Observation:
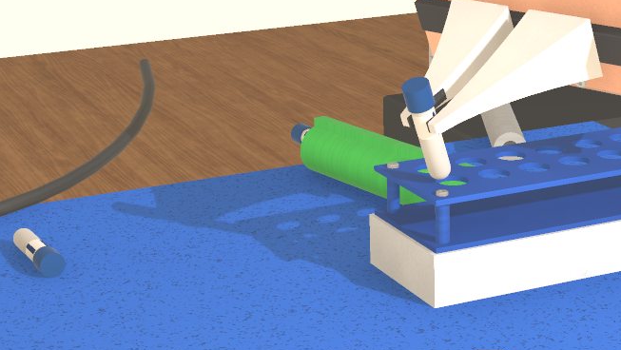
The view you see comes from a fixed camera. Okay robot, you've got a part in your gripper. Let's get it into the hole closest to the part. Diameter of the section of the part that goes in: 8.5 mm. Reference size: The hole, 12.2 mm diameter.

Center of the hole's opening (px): [452, 180]
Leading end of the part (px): [442, 177]
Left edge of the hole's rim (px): [436, 180]
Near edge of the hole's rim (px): [452, 185]
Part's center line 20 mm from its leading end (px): [429, 132]
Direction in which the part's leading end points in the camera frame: [0.26, 0.78, 0.56]
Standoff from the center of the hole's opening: 2 mm
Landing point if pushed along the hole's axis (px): [442, 182]
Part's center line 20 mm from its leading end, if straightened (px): [441, 124]

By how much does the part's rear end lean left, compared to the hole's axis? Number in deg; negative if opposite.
13

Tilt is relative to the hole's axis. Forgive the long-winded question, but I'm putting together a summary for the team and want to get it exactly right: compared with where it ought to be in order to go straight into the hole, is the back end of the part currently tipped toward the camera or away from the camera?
Toward

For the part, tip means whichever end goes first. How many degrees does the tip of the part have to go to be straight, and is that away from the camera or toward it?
18°, toward the camera

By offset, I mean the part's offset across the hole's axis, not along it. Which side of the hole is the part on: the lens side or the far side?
the lens side

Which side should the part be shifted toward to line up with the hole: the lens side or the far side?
the far side

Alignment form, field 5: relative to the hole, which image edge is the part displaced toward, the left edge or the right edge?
Left edge
